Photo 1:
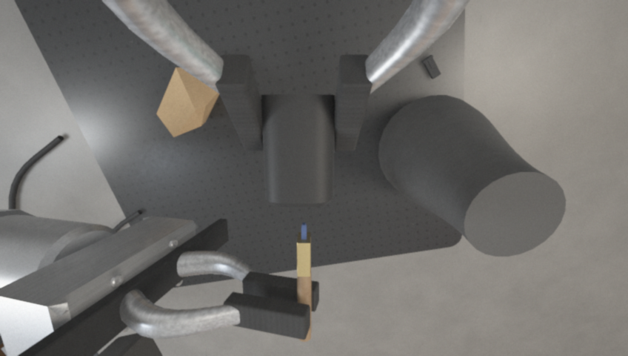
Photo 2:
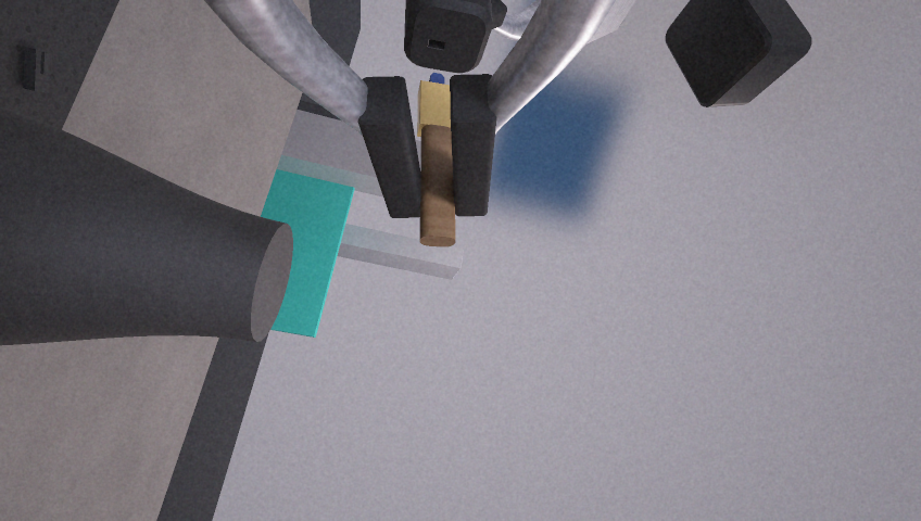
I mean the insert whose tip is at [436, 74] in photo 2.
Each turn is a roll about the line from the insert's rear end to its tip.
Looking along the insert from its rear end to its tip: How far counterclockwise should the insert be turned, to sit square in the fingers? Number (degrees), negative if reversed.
14
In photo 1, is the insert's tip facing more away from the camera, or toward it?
Toward
